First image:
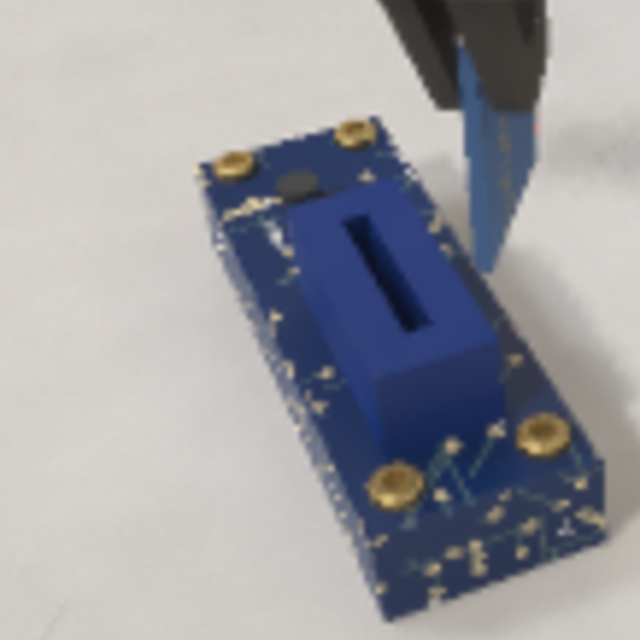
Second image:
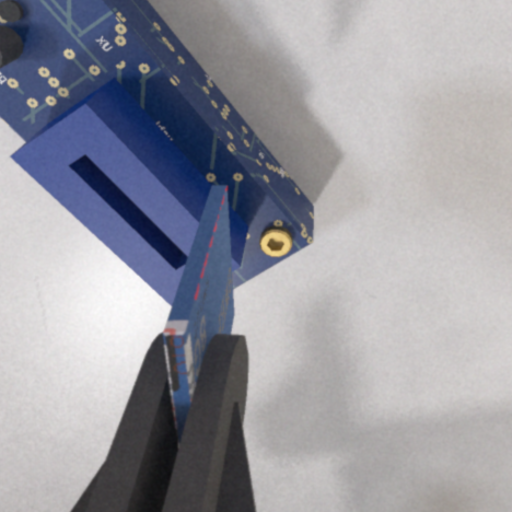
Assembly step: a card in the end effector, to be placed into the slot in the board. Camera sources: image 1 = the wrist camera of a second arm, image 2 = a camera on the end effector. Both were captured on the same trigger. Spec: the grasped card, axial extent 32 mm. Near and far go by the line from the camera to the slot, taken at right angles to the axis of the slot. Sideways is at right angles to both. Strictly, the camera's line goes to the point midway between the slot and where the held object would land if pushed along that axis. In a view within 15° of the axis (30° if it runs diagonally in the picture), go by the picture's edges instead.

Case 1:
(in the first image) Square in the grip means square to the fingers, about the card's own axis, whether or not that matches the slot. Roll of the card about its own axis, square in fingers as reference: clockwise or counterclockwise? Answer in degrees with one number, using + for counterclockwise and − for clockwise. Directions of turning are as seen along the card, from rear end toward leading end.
1
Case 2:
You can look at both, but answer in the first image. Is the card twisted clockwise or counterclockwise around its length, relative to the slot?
clockwise
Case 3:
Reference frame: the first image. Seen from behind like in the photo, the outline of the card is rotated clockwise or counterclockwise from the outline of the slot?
clockwise
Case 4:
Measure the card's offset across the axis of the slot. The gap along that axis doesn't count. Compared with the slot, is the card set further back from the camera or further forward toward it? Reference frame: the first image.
Further forward
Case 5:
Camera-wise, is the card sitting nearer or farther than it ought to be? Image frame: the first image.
nearer
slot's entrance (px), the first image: (385, 270)
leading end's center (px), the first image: (507, 212)
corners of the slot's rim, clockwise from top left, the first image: (340, 220), (367, 213), (433, 324), (404, 333)
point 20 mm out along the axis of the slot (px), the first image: (364, 140)
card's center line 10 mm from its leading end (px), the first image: (503, 143)
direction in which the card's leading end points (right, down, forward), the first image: [0.01, 0.76, 0.65]
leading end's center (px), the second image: (224, 252)
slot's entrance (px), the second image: (133, 215)
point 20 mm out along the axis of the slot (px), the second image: (91, 289)
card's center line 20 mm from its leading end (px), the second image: (203, 341)
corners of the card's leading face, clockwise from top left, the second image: (212, 184), (226, 184), (234, 312), (221, 313)
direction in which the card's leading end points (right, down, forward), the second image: [-0.12, -0.44, 0.89]
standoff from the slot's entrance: 11 mm
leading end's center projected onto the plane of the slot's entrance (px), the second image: (234, 216)
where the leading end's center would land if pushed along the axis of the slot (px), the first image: (514, 282)
